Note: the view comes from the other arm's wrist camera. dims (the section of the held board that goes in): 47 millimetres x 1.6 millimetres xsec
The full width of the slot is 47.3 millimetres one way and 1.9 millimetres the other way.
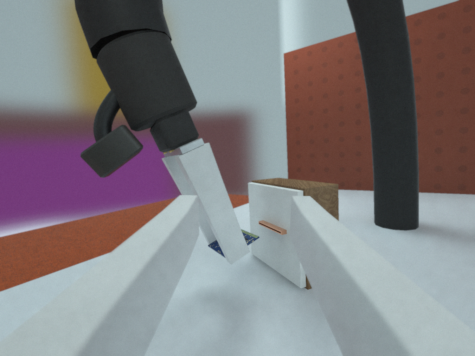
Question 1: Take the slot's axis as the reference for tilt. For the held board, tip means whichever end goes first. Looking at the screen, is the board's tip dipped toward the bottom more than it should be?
No

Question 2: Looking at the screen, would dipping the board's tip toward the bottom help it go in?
Yes
